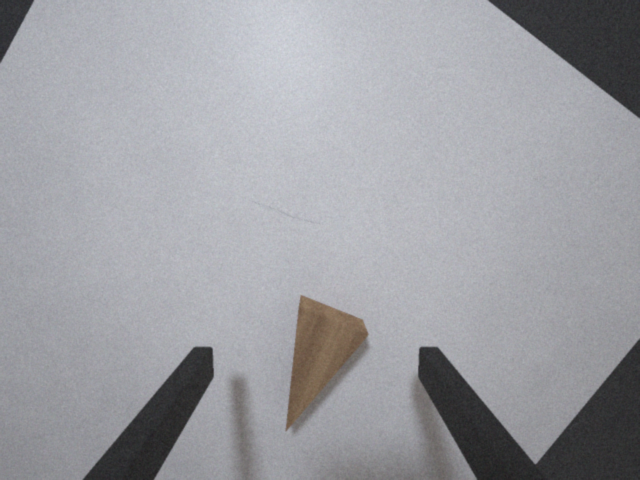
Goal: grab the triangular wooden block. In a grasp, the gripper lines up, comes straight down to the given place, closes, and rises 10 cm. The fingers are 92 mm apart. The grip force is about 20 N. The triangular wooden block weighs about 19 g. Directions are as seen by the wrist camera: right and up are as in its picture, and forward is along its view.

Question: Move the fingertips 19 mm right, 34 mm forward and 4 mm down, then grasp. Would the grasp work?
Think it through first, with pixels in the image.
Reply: Open fingertips: (267, 345) and (432, 345)
Their height above the table: 14 mm
Way in: clear.
The fingers overlap it by 8 mm from their tips.
Width at the pads: 36 mm
Once gripped, the pads press on it about 15° from head-on.
Weight: about 19 g
Center of mass: (317, 349), 6 mm horizontally from the middle of where it's gripped
The pads can hold that.
Answer: Yes

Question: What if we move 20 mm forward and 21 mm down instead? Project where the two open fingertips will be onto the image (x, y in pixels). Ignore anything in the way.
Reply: (227, 386) and (405, 386)

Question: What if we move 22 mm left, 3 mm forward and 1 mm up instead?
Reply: (168, 355) and (367, 355)

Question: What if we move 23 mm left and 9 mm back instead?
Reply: (154, 368) and (370, 368)

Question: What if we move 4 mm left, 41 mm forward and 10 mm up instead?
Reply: (230, 316) and (389, 316)

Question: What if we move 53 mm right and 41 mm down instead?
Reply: (332, 451) and (533, 450)

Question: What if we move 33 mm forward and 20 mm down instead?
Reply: (234, 374) and (399, 374)

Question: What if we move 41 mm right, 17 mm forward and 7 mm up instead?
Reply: (306, 334) and (487, 334)
